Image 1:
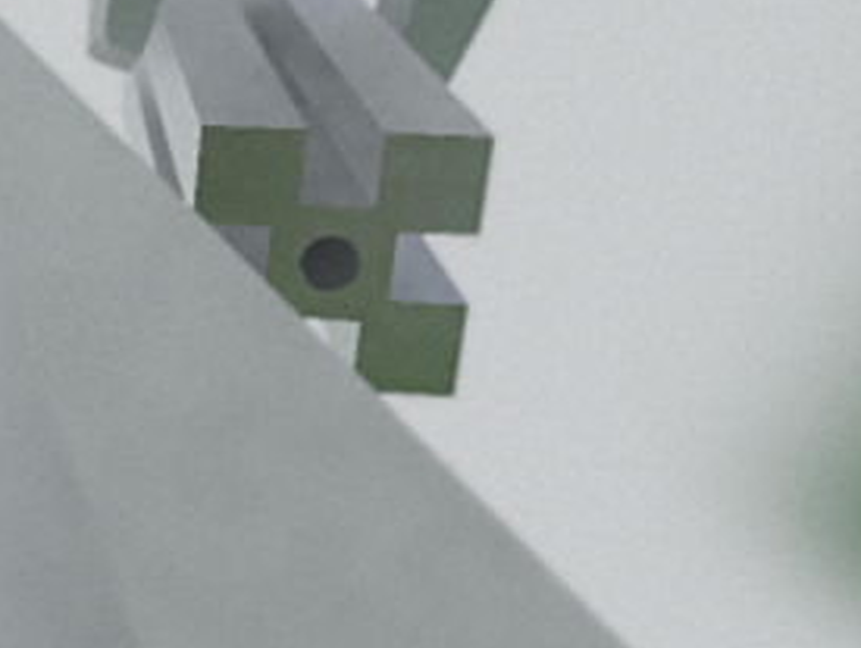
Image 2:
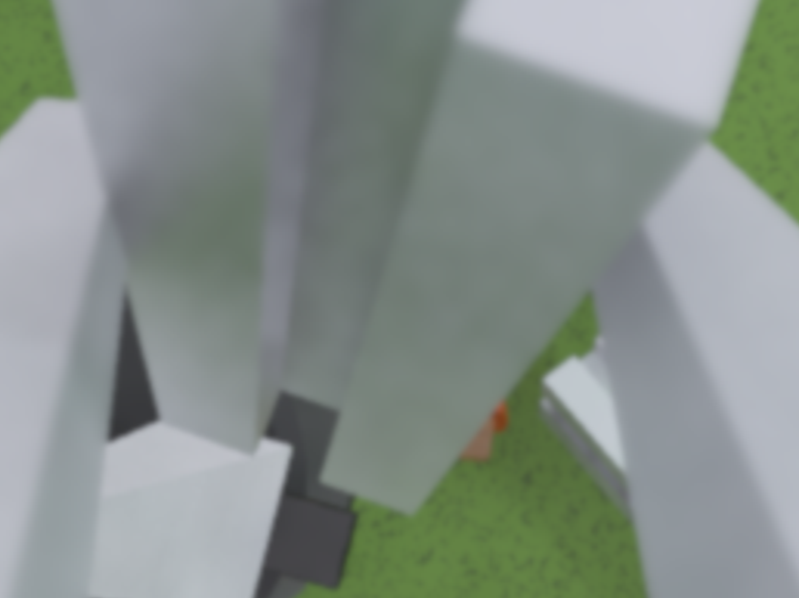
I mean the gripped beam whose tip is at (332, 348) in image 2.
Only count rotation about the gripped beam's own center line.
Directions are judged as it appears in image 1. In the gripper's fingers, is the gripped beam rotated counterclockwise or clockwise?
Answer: counterclockwise

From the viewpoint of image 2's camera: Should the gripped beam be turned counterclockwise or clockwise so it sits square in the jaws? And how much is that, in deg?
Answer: 19 degrees counterclockwise
